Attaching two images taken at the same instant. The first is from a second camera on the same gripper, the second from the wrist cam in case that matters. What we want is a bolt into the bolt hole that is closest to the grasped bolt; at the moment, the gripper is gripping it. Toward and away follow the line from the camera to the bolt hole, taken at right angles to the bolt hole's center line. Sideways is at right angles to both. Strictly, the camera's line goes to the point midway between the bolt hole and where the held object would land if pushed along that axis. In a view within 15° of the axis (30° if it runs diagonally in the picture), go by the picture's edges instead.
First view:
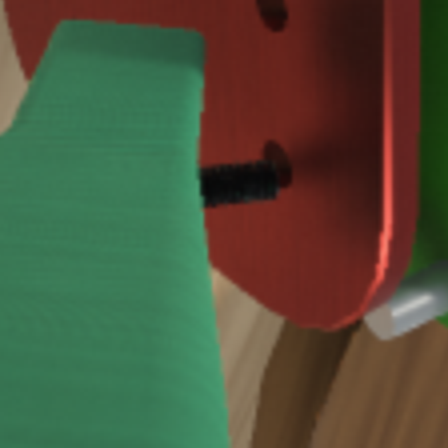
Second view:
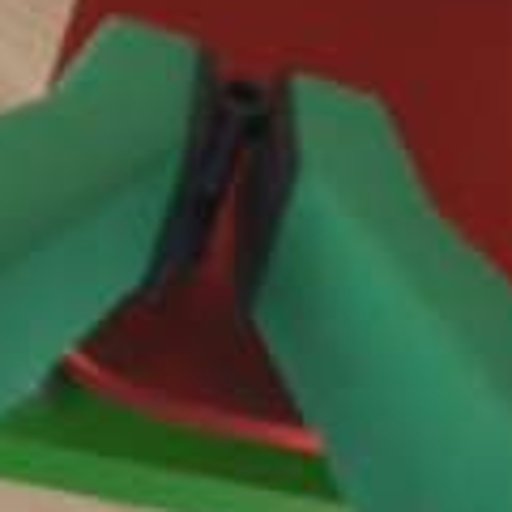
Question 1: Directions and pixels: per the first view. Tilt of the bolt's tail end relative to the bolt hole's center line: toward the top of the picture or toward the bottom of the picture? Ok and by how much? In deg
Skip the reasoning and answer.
up, 12 degrees
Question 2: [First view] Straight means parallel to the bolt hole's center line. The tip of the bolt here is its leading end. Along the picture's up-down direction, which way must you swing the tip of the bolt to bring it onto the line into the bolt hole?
Upward
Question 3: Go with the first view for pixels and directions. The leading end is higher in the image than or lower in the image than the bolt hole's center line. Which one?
lower
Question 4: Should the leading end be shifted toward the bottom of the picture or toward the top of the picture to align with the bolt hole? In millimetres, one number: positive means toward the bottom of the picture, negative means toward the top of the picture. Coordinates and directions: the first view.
-1.2
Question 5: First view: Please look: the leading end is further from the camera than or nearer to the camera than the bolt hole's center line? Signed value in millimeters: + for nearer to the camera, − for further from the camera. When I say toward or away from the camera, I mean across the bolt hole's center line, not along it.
1.3
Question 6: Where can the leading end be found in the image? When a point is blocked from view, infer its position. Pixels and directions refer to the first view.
(272, 179)
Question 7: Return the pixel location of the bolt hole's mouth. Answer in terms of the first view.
(277, 164)
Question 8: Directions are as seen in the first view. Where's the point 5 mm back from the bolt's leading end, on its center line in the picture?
(222, 185)
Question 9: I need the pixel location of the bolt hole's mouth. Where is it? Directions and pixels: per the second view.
(186, 250)
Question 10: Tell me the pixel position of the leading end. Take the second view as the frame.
(182, 254)
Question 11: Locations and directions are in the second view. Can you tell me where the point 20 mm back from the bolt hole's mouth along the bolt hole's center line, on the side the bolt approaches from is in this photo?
(207, 125)
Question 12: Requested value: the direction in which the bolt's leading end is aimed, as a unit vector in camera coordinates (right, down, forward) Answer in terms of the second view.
[-0.27, 0.79, 0.55]
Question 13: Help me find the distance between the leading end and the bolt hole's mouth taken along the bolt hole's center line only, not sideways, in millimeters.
1.8 mm
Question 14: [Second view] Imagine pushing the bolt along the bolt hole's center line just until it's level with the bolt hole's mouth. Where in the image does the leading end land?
(180, 264)
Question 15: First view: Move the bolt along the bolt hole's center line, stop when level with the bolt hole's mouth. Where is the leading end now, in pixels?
(287, 173)
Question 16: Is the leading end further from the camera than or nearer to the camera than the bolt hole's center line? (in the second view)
nearer
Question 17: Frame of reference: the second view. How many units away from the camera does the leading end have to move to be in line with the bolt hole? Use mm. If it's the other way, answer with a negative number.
1.7
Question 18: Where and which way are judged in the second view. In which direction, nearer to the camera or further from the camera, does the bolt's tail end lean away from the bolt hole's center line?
further
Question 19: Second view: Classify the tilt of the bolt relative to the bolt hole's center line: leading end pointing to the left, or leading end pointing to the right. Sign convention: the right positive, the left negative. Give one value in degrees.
-8
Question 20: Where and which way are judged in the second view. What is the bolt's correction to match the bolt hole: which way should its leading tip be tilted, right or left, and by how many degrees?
Right, 8 degrees
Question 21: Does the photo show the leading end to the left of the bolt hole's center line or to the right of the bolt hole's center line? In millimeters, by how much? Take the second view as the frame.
left, 0.3 mm
